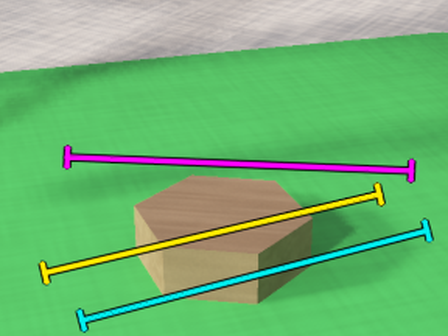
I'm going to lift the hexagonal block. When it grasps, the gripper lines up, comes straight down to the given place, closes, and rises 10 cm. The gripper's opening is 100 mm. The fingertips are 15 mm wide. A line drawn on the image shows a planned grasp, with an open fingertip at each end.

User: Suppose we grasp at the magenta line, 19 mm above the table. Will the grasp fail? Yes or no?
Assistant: Yes
